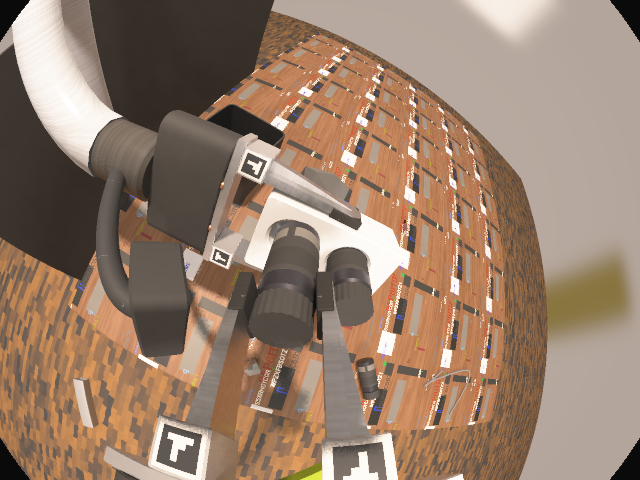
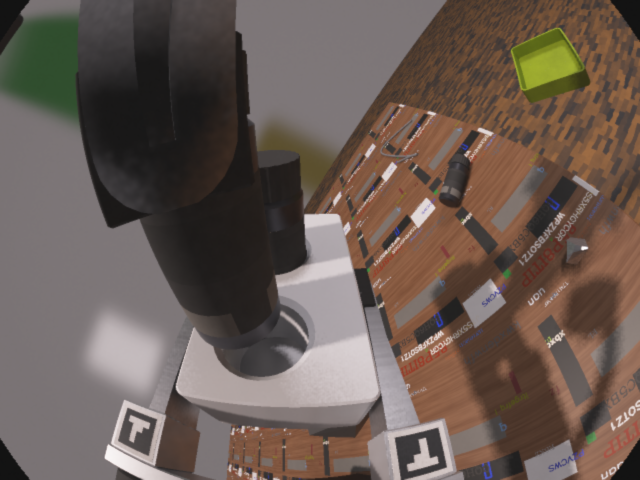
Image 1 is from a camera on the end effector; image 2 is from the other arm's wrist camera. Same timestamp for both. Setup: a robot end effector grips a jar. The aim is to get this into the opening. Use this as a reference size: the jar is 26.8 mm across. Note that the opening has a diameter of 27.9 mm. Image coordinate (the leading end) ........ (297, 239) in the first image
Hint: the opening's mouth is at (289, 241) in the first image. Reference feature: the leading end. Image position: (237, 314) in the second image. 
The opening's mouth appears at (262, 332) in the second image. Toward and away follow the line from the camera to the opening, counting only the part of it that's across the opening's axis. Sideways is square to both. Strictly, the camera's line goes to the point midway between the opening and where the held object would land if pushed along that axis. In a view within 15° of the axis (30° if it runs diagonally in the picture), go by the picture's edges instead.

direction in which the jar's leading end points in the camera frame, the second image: [0.01, 0.83, 0.56]
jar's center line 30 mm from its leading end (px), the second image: (207, 228)
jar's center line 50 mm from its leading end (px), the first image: (285, 303)
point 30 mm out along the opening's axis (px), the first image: (281, 273)
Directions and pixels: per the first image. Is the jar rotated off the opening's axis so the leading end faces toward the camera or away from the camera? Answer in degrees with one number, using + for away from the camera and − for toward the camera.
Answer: 0
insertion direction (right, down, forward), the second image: [0.01, 0.83, 0.56]
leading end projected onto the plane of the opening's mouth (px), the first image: (298, 235)
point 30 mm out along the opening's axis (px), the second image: (238, 254)
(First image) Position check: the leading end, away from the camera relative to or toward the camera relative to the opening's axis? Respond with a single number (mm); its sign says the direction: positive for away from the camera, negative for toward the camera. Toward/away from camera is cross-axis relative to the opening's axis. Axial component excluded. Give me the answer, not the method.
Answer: -6
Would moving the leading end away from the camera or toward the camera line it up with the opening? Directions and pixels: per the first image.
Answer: away
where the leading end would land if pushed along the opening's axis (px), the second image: (241, 324)
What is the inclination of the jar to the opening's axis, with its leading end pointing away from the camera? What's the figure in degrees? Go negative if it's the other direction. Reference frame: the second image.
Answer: 0
